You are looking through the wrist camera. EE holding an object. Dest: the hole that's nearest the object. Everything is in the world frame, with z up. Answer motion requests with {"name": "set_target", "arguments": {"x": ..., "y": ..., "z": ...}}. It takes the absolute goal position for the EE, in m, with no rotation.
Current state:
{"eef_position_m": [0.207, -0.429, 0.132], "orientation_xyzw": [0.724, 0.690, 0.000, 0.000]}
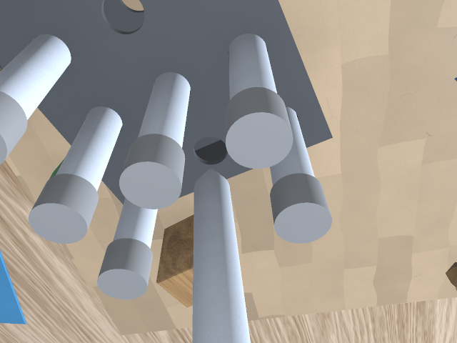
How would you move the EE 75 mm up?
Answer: {"name": "set_target", "arguments": {"x": 0.207, "y": -0.429, "z": 0.207}}
